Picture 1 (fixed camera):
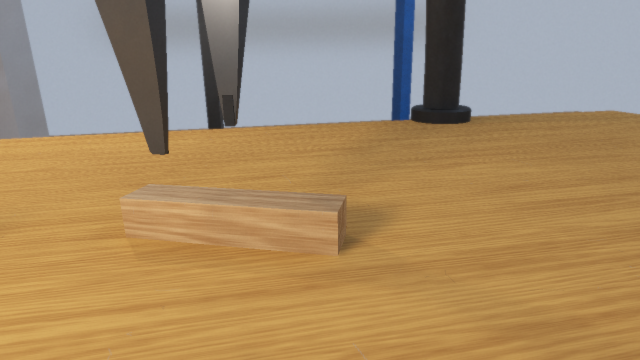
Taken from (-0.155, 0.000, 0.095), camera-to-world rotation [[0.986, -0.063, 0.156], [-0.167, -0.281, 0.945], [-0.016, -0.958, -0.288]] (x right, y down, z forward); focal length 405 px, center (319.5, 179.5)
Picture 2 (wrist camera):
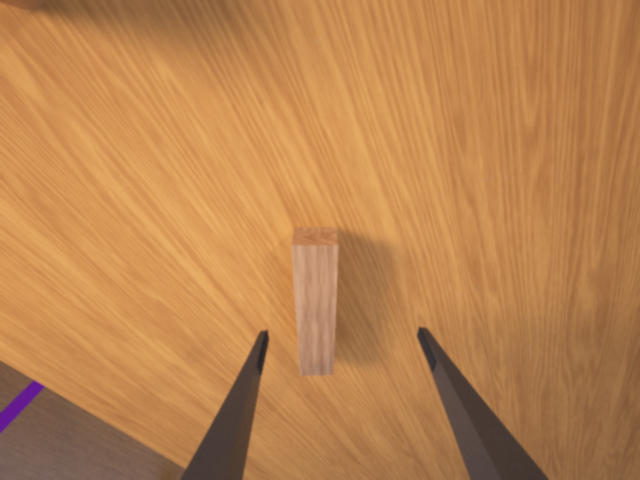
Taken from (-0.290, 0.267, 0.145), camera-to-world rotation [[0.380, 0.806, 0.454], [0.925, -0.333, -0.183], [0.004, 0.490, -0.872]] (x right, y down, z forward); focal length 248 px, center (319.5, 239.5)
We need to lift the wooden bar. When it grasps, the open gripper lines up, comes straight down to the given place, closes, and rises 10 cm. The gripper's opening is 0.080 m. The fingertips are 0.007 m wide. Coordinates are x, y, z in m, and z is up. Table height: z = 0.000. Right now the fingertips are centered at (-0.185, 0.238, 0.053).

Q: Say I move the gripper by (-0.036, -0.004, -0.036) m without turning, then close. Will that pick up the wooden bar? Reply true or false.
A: true

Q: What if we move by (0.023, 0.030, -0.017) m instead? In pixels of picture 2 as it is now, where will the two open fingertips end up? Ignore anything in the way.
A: (333, 322) and (463, 320)

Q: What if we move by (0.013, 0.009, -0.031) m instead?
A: (298, 304) and (419, 301)
